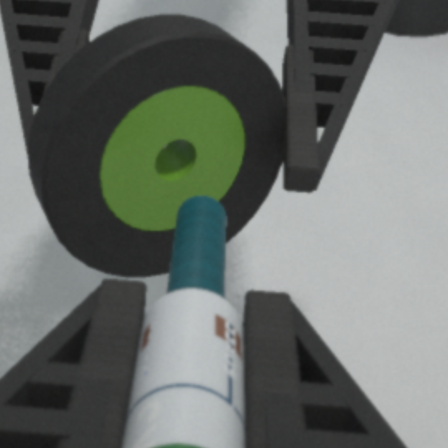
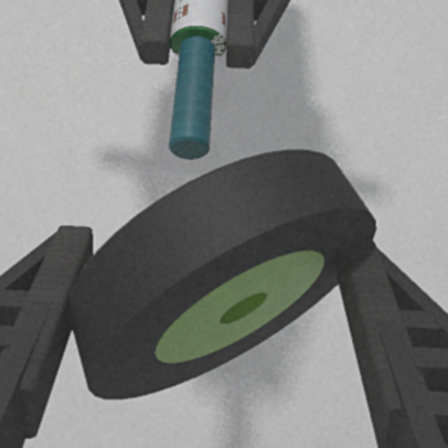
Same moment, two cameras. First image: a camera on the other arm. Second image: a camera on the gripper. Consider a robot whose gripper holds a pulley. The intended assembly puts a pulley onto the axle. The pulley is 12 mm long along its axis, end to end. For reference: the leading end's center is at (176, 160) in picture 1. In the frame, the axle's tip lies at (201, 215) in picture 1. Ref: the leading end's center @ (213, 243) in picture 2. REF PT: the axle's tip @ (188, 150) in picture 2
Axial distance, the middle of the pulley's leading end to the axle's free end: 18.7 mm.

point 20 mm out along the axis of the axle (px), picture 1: (205, 159)
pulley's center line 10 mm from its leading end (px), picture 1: (156, 137)
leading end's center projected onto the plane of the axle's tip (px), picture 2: (217, 151)
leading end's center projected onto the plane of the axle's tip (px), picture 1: (167, 212)
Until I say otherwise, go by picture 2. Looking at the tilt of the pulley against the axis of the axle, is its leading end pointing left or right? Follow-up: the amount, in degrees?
left, 28 degrees
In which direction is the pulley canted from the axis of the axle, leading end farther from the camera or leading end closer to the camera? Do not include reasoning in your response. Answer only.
farther
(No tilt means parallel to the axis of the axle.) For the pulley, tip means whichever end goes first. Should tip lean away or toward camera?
toward
